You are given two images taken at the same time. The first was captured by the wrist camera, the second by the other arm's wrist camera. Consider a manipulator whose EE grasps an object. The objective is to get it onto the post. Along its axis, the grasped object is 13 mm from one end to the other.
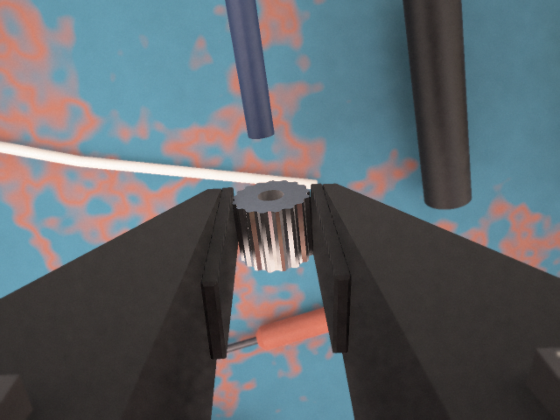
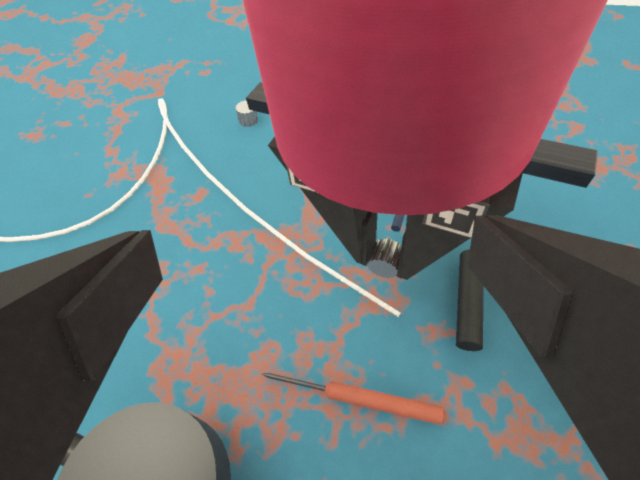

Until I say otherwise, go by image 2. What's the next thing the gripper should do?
It's lined up and straight, so slide it straight on.
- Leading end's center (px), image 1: (270, 195)
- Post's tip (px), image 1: (261, 134)
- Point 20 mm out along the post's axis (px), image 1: (275, 227)
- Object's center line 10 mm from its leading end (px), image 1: (275, 238)
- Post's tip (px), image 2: (395, 228)
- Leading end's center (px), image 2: (389, 248)
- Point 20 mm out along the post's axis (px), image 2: (386, 259)
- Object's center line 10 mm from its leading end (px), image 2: (384, 264)
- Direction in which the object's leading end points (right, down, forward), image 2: [0.37, -0.78, 0.50]
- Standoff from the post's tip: 12.6 mm
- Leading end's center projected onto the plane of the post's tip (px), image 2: (395, 228)
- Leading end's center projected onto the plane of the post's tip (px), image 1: (261, 134)

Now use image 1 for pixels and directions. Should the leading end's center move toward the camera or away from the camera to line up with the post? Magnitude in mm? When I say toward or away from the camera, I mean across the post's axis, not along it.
Toward, 0.1 mm

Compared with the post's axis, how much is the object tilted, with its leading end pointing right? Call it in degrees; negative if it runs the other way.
+2

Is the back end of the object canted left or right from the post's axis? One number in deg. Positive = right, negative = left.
-2
